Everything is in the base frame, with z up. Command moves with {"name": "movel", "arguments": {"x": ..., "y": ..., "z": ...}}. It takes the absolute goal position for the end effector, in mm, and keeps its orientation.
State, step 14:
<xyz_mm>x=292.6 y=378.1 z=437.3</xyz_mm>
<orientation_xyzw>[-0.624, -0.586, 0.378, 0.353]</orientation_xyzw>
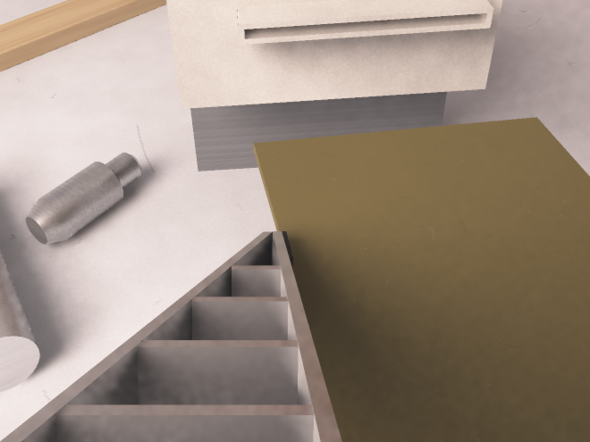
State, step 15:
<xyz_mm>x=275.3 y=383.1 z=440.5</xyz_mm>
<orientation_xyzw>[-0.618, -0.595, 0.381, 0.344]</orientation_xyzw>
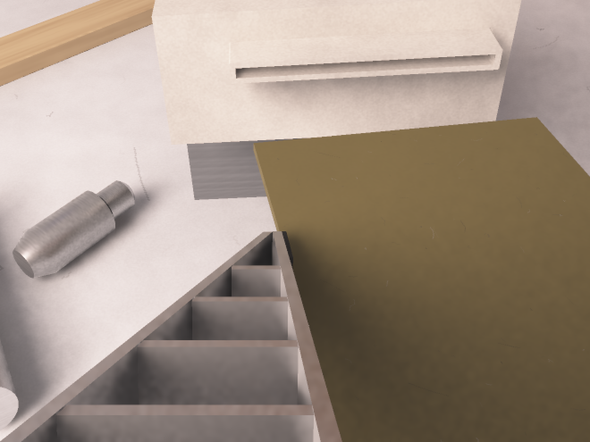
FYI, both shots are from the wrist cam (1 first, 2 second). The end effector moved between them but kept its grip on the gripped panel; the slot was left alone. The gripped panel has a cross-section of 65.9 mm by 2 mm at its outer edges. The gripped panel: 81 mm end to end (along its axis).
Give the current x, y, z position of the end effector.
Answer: x=275.3 y=383.1 z=440.5
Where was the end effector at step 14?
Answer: x=292.6 y=378.1 z=437.3
